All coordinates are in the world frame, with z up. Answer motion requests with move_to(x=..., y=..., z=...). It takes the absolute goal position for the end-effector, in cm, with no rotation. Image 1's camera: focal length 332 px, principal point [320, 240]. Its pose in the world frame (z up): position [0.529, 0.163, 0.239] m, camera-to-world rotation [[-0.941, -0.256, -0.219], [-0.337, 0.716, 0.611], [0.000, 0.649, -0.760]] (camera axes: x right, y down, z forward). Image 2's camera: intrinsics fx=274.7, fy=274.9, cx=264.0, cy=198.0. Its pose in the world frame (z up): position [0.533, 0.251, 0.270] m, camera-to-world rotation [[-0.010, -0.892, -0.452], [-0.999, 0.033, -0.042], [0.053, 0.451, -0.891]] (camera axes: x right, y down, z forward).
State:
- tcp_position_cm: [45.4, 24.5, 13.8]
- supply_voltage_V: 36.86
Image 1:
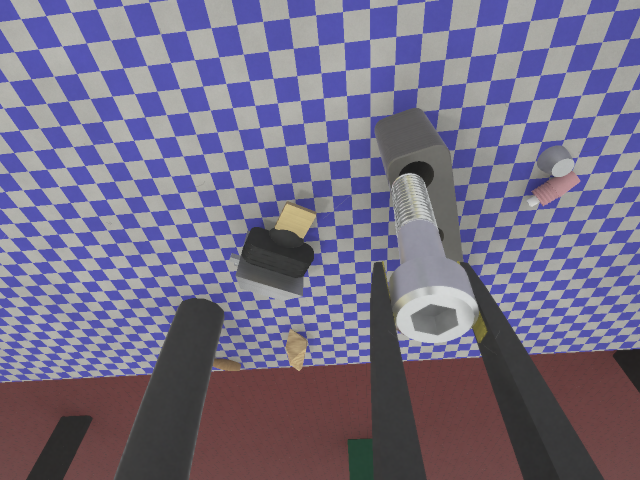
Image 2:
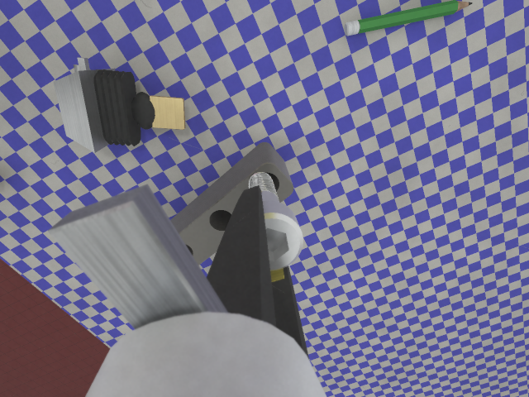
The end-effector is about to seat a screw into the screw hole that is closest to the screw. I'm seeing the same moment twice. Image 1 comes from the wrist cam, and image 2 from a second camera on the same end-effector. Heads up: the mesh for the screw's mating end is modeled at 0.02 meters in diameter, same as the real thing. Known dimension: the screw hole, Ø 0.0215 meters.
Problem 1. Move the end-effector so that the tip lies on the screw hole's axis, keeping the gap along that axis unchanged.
move_to(x=45.0, y=24.0, z=13.8)
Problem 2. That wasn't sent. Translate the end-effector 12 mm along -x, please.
move_to(x=44.2, y=24.5, z=13.8)
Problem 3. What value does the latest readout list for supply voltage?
36.86 V
